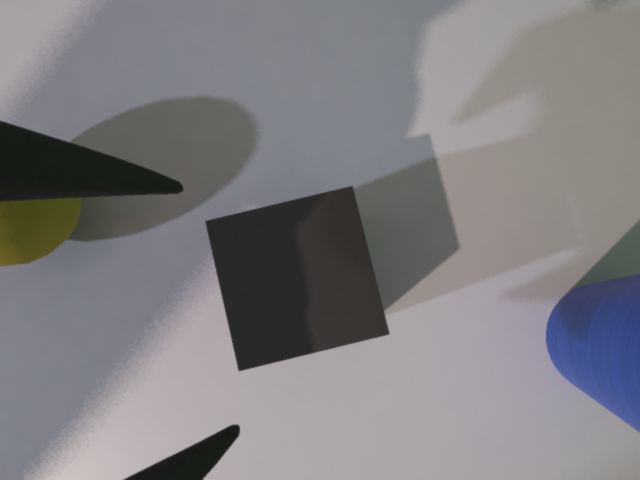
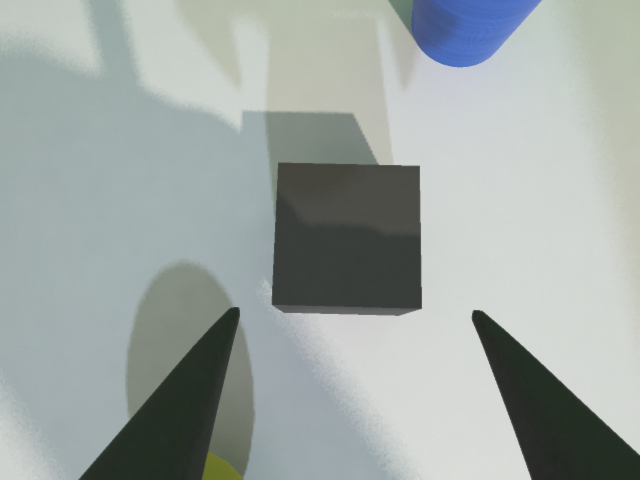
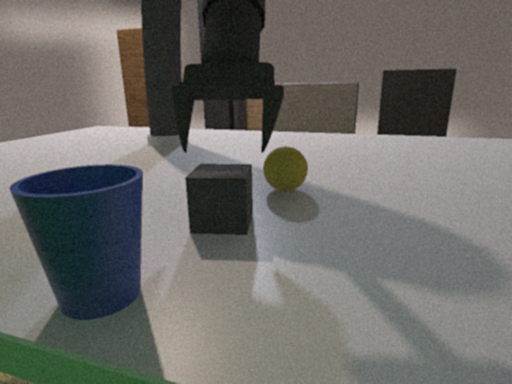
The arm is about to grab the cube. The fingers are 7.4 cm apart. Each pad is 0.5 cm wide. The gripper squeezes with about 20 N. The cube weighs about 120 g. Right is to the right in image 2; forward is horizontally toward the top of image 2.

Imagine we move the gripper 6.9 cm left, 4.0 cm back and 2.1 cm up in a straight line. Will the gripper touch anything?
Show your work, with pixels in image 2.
Path of the gripper's tip: (355, 313) to (96, 465)
Height above the table: 6.3 cm to 8.4 cm
Nothing is in the way.
Answer: No
